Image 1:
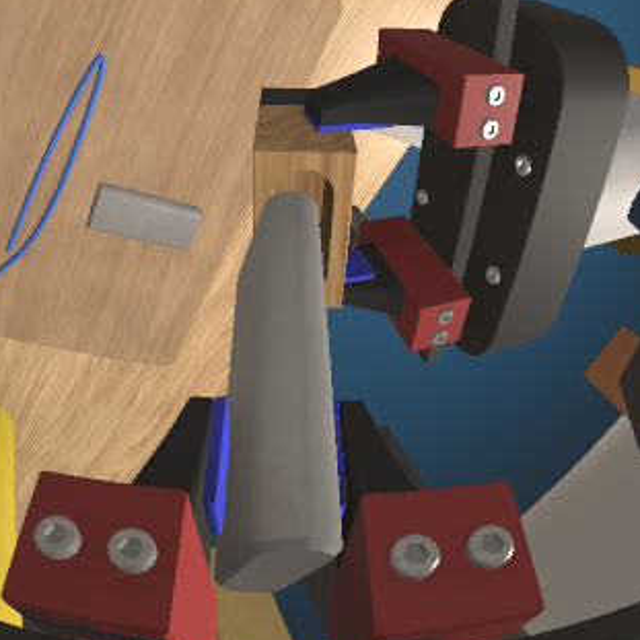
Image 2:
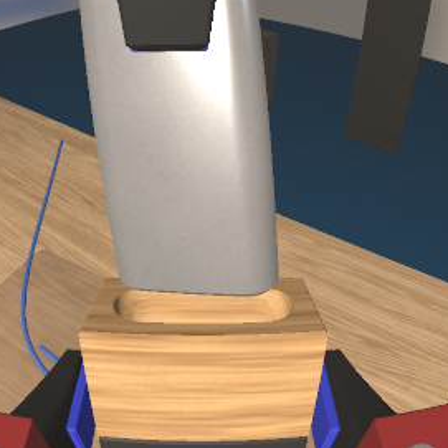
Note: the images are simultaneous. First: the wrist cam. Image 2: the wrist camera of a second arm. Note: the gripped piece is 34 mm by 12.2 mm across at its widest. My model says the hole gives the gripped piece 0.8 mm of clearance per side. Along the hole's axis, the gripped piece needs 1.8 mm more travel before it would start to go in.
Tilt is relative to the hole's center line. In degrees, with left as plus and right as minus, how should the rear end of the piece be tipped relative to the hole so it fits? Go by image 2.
-6°

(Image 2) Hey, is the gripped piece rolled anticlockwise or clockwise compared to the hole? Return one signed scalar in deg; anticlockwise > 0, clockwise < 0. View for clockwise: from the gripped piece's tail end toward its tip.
-16

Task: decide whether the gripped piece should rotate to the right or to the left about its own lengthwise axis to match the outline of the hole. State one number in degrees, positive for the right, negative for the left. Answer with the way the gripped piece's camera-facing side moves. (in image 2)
16

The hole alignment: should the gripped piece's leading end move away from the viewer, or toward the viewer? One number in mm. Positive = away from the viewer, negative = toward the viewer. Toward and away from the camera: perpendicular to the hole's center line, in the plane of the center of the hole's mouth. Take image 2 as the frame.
-6.0

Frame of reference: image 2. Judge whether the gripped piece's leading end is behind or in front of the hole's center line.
Behind

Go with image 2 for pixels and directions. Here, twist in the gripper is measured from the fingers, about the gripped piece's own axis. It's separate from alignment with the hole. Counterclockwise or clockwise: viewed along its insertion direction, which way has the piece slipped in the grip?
It has slipped clockwise in the grip.
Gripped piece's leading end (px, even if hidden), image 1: (275, 245)
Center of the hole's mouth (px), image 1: (301, 237)
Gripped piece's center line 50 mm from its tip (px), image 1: (272, 442)
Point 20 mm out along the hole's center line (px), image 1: (303, 293)
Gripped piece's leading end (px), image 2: (197, 282)
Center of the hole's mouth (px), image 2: (203, 304)
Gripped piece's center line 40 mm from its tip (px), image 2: (173, 86)
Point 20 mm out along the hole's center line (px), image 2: (203, 207)
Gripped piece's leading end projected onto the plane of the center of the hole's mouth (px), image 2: (197, 289)
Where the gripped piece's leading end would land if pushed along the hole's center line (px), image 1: (275, 241)
